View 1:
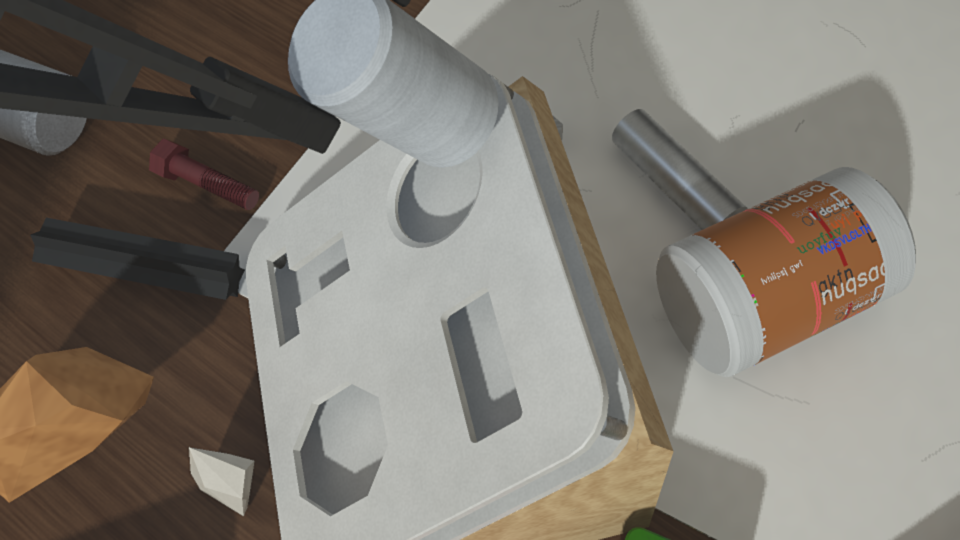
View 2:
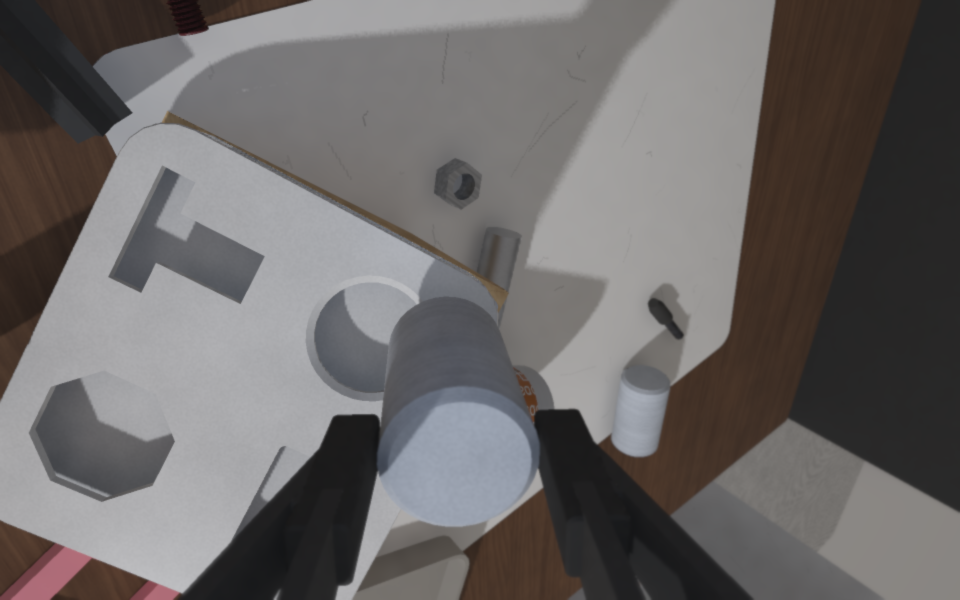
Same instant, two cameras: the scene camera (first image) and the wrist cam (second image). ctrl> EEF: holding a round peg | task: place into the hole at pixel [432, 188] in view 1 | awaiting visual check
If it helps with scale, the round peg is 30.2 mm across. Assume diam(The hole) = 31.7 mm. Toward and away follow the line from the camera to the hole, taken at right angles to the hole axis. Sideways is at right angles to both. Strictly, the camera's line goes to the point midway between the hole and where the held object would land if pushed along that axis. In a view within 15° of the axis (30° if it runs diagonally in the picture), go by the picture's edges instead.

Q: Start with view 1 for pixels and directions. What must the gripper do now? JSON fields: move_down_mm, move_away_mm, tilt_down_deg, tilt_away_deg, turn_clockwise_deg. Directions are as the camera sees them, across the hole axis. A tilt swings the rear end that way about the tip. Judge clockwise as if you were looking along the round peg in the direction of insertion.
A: {"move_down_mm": 20.1, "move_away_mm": 2.4, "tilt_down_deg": -1, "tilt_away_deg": 11, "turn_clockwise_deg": 0}
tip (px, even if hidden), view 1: (453, 116)
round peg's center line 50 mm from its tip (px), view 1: (342, 46)
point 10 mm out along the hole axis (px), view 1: (409, 175)
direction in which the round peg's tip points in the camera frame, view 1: [0.50, 0.20, 0.84]
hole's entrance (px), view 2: (371, 339)
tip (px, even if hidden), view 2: (445, 347)
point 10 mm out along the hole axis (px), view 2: (368, 347)
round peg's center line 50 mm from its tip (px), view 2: (459, 454)
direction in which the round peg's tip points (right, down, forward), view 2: [-0.10, -0.33, 0.94]
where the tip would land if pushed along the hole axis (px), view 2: (444, 340)
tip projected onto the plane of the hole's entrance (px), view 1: (473, 129)
